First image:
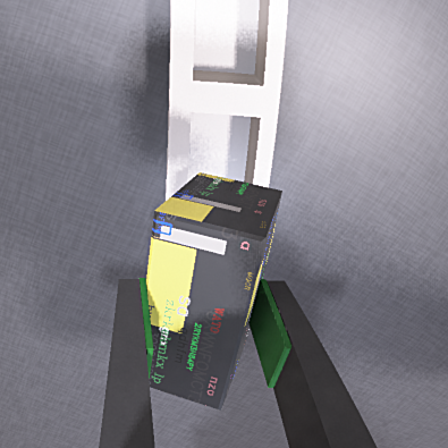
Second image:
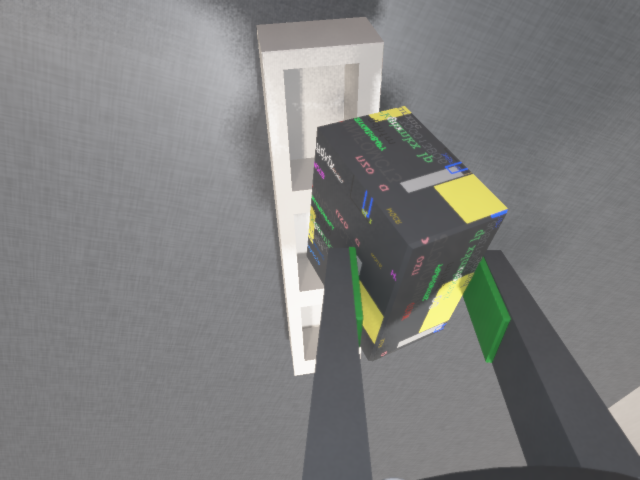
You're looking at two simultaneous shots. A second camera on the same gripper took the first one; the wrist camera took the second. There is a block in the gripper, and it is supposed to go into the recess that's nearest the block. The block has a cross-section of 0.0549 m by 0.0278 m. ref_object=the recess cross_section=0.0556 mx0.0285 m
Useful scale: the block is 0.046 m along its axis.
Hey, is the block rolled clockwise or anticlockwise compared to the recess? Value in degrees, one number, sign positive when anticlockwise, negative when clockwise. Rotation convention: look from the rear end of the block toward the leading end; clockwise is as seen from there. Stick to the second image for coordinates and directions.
-3
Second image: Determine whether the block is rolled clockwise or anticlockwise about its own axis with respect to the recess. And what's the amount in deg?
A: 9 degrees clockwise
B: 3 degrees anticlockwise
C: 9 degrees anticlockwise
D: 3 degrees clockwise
D
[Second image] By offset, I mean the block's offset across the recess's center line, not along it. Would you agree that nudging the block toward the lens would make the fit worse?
Yes
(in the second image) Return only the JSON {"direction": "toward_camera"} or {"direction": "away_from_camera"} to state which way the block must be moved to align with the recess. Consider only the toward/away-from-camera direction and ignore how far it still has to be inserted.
{"direction": "away_from_camera"}
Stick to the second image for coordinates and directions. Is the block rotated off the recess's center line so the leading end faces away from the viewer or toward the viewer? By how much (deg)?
13 degrees toward
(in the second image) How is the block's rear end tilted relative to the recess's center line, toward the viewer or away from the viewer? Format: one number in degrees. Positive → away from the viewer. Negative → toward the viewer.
13
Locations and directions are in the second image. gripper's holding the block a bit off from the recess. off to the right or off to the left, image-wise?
to the right
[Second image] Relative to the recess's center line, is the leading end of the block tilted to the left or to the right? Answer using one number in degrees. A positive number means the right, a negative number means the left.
-14
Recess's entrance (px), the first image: [221, 177]
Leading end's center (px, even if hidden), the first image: [227, 256]
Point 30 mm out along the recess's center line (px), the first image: [226, 208]
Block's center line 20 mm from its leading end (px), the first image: [213, 280]
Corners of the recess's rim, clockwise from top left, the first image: [191, 112], [260, 117], [245, 235], [184, 231]
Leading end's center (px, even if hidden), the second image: [348, 187]
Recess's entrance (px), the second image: [322, 133]
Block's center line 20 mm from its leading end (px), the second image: [381, 230]
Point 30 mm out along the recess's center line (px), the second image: [336, 175]
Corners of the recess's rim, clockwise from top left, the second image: [283, 69], [359, 63], [354, 184], [292, 191]
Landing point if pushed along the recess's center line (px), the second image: [322, 113]
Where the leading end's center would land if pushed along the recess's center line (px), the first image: [218, 195]
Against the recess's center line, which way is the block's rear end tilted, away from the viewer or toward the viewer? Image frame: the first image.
Toward
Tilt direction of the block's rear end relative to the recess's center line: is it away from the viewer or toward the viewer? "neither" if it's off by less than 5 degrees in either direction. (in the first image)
Toward
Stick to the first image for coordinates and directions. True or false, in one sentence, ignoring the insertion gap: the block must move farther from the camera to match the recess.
False, it must not move farther from the camera.
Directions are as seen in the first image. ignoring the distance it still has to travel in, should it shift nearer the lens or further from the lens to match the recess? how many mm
nearer the lens, 8.4 mm
